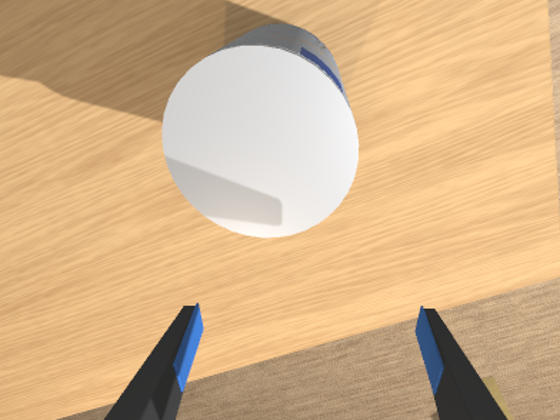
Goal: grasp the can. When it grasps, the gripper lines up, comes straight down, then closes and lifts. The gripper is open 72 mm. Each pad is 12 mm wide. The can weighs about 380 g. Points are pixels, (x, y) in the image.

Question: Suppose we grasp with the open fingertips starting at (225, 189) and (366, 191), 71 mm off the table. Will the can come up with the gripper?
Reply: No
